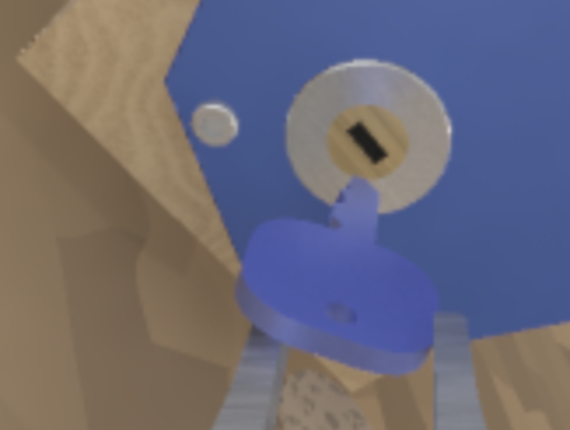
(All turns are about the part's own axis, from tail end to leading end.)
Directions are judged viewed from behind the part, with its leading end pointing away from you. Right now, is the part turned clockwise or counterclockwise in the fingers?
Clockwise

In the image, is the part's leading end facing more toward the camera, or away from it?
Away

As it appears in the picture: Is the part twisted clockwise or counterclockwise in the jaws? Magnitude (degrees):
Clockwise, 21 degrees

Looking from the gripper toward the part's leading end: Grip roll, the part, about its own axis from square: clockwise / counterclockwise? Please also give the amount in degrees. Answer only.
Clockwise, 21 degrees
